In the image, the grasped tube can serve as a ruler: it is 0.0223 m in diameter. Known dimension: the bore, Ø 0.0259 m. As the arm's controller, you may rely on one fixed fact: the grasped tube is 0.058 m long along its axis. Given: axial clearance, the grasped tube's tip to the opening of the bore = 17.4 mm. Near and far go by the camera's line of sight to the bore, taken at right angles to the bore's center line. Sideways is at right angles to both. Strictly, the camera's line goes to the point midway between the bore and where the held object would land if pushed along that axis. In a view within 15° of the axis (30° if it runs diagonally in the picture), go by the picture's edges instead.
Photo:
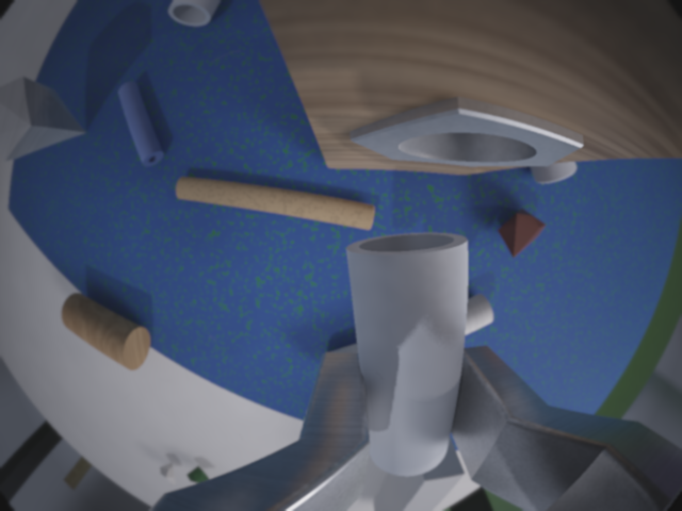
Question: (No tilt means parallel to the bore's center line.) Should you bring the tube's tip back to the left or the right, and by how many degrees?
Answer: The right, 7°
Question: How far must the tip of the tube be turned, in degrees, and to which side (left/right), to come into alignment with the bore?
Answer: 7 degrees, right
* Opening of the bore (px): (467, 150)
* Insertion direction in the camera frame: [0.00, -0.98, -0.22]
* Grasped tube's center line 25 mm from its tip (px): (411, 357)
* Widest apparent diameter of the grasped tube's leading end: 120 px
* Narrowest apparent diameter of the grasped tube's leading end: 21 px
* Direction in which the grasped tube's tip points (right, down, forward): [-0.12, -0.97, -0.19]
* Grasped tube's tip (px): (406, 241)
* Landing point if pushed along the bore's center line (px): (408, 147)
